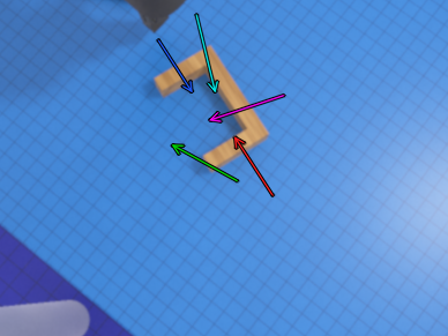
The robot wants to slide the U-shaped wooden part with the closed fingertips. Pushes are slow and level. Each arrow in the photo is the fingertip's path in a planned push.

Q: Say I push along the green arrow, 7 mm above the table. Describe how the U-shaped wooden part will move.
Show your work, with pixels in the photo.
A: The push goes from (237, 180) to (173, 145).
In the photo, it goes mostly left.
The center of mass is at (218, 104).
The push's line passes below the center of mass.
Pushing left, below the center of mass, turns it clockwise.
Answer: It slides, and turns clockwise by about 35° (seen from above).
